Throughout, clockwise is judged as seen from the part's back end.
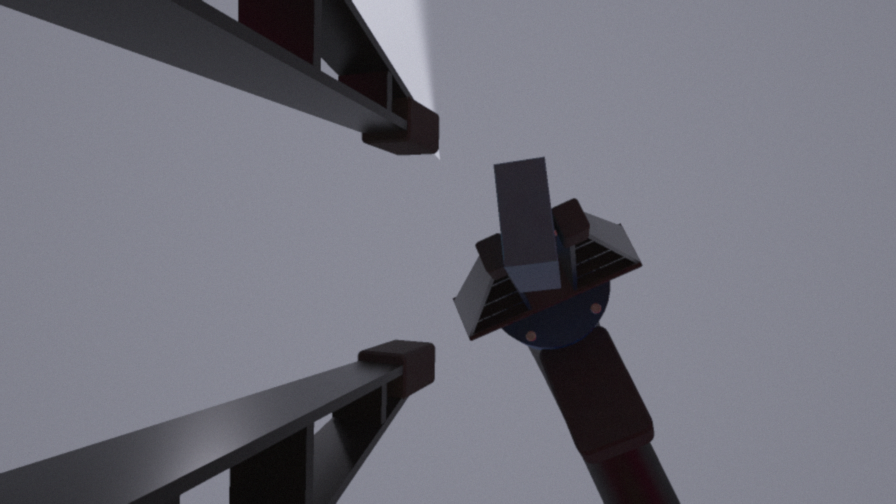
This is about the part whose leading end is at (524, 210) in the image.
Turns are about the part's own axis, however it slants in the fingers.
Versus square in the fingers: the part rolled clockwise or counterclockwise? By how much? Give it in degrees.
18° counterclockwise
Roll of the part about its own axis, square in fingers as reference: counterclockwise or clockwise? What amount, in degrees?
18° counterclockwise
